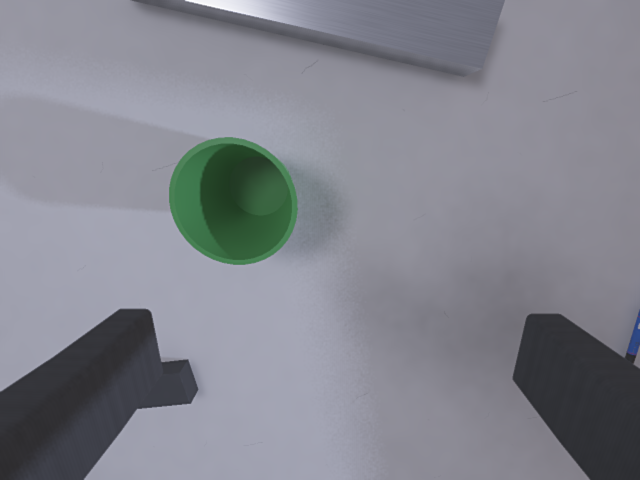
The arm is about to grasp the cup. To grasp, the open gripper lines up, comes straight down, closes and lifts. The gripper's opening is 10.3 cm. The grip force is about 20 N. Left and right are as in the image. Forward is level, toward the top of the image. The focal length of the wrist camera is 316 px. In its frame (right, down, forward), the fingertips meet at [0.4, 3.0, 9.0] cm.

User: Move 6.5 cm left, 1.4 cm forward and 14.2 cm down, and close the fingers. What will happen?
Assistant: It's held firmly, and lifts cleanly.
